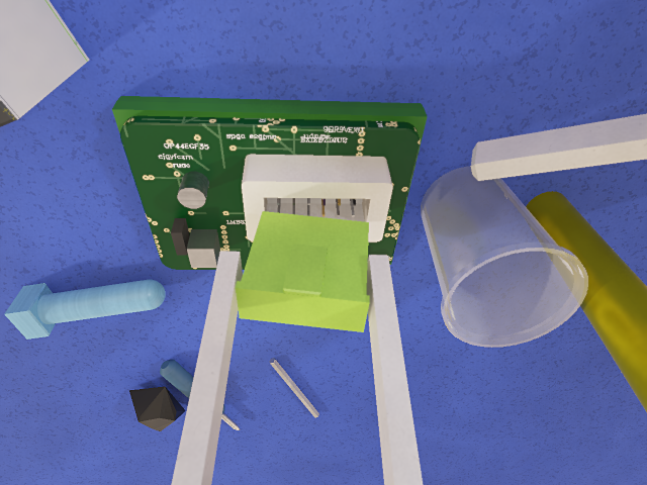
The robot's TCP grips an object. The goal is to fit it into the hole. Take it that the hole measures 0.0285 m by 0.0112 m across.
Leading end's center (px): (314, 231)
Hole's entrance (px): (316, 213)
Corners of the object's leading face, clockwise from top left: (262, 210), (369, 221), (364, 250), (264, 239)
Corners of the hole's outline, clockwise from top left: (263, 197), (370, 198), (365, 228), (265, 227)
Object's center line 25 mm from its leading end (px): (302, 304)
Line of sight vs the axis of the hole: 42.7°
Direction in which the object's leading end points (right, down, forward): [0.10, -0.70, 0.71]
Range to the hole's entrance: 12.2 cm
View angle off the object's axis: 43.4°
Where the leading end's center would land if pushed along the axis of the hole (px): (314, 218)
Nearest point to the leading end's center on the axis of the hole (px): (317, 225)

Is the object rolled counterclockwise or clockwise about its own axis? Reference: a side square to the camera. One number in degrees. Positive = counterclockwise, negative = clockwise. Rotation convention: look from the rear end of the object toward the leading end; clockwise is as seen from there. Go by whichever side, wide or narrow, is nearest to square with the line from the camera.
4.9

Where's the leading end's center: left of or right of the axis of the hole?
Left

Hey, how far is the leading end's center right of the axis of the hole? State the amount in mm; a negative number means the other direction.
-0.7

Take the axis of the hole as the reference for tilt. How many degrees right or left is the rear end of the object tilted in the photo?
7.9° left.

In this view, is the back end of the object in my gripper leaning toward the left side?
Yes

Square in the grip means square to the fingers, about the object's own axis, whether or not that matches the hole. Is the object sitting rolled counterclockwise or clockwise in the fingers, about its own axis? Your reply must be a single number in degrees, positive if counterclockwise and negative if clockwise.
-0.1

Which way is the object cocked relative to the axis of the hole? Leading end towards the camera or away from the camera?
Away

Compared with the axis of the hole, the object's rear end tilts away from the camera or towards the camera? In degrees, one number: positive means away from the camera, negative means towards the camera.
-2.1

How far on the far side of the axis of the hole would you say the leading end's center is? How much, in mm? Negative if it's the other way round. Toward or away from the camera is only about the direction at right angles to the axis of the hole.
1.9
